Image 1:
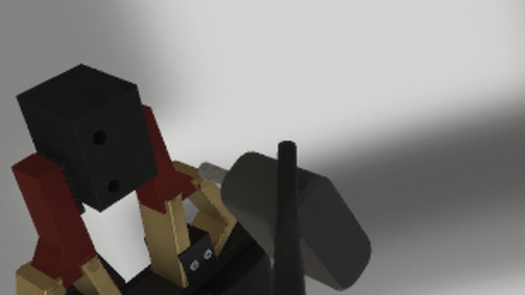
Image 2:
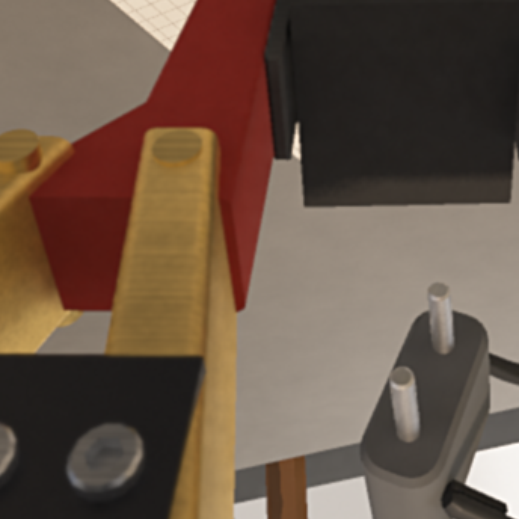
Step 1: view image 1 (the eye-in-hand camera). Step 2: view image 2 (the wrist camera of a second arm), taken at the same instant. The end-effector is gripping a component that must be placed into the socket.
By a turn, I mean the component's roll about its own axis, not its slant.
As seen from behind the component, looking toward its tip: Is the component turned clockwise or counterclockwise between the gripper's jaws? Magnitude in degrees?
Counterclockwise, 29.0°
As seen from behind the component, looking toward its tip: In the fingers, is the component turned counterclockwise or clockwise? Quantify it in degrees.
Counterclockwise, 29.0°
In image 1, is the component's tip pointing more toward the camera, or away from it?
Away
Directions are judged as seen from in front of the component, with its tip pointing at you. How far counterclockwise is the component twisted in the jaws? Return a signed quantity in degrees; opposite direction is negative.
-29.0
